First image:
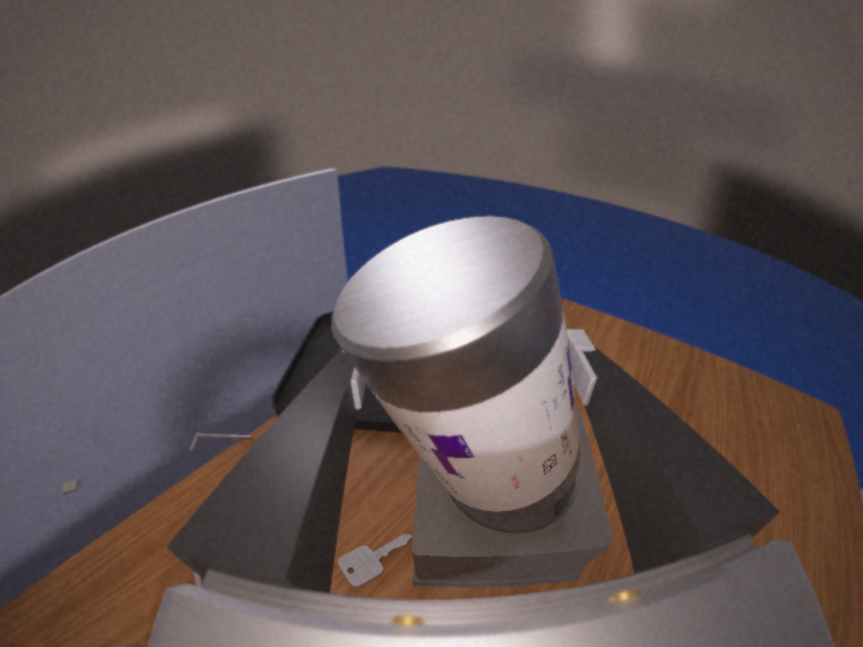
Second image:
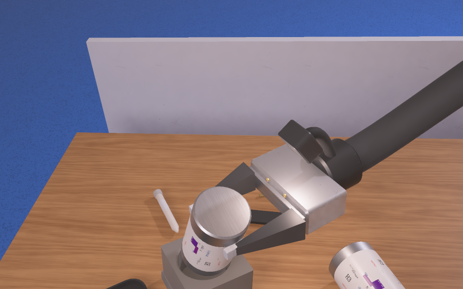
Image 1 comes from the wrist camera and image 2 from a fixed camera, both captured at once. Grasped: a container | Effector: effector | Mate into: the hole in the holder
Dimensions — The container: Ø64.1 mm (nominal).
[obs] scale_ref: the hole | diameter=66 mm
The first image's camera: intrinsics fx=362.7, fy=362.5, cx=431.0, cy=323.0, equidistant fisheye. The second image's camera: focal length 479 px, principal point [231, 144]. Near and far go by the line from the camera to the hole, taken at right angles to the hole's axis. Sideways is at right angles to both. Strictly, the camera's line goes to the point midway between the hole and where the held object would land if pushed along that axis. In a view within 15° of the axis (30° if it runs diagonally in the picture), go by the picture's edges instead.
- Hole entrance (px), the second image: [203, 257]
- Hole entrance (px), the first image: [513, 468]

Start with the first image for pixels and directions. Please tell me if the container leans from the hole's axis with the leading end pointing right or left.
Right

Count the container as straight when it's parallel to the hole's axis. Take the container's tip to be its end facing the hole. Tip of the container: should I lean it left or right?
Left.
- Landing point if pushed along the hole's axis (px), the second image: [206, 258]
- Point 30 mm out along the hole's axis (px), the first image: [525, 433]

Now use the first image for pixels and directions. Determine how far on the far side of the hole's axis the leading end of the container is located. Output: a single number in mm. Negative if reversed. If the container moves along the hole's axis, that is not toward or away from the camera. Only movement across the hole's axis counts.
-3.5

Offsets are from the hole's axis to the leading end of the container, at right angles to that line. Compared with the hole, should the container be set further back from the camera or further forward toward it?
Further back

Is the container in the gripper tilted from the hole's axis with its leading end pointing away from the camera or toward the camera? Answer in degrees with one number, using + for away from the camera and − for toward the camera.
9

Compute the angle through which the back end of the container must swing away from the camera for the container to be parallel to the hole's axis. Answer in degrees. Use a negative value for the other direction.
9
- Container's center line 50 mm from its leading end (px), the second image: [213, 233]
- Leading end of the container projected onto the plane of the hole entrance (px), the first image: [507, 472]
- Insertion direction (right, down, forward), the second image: [-0.01, 0.82, 0.58]
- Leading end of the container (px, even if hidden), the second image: [206, 251]
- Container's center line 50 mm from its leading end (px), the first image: [485, 393]

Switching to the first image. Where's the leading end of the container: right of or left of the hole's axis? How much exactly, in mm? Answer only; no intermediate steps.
Left, 2.4 mm
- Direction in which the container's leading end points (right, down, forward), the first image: [0.35, 0.74, 0.57]
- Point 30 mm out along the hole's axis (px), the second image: [203, 241]
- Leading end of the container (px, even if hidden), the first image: [511, 459]

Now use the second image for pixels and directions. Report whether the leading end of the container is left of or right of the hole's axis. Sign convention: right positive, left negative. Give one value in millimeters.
3.6

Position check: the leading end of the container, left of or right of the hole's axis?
Right
